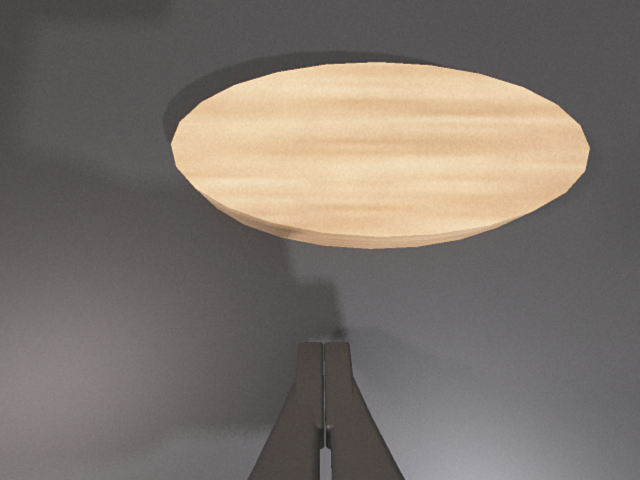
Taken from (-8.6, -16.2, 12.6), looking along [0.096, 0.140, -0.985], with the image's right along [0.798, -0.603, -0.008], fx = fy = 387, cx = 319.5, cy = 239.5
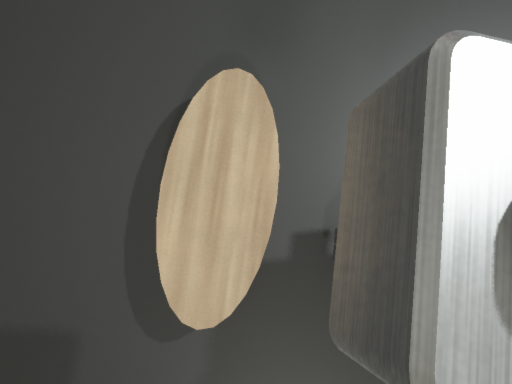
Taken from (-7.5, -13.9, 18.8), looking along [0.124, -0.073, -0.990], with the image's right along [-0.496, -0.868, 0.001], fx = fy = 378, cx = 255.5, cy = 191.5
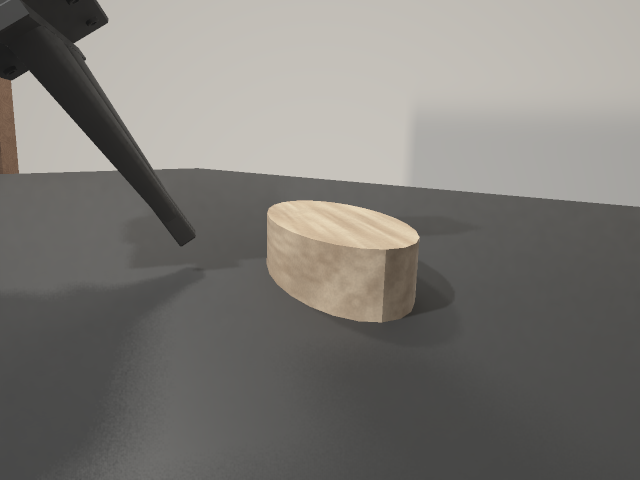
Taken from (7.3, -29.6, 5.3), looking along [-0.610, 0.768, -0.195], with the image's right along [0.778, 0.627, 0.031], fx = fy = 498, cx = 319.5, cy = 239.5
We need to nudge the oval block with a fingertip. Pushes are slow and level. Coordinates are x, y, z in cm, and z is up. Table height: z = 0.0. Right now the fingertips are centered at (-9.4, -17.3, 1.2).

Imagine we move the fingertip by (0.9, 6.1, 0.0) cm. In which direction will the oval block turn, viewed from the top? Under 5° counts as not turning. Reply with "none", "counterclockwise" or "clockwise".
clockwise

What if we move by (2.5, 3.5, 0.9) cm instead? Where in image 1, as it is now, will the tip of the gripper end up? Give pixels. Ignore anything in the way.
(319, 197)

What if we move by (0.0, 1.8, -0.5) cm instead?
(288, 301)

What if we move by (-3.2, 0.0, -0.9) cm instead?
(238, 414)
